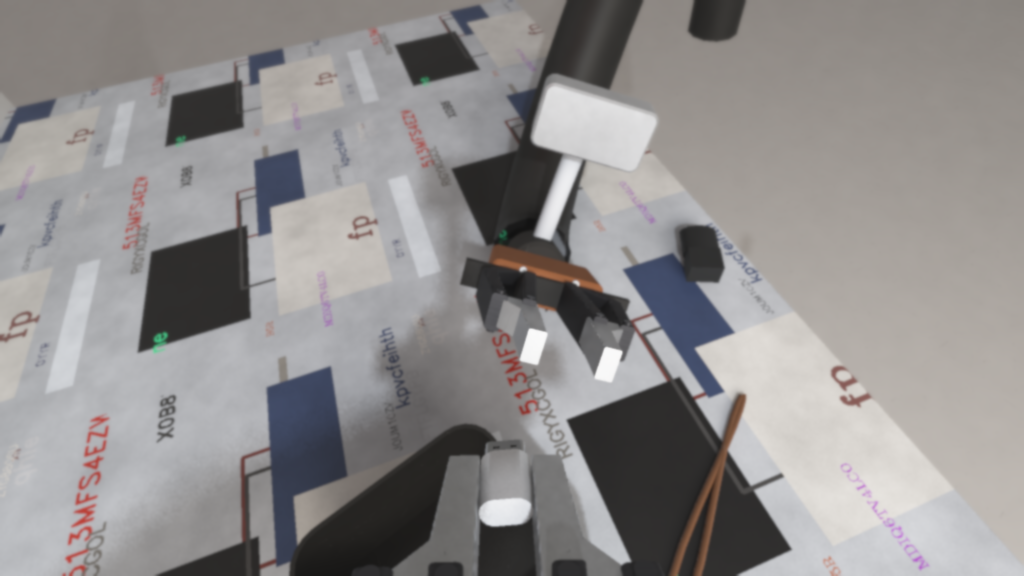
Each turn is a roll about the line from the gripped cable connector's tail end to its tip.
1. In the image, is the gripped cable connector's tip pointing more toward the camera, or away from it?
Away
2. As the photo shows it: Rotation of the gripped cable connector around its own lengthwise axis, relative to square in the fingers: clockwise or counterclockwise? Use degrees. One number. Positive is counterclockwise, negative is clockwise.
5
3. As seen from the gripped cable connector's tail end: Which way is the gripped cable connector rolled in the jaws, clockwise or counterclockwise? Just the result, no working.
Counterclockwise
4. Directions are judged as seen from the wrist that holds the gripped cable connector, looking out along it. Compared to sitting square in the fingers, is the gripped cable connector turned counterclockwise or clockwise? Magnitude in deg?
Counterclockwise, 5°
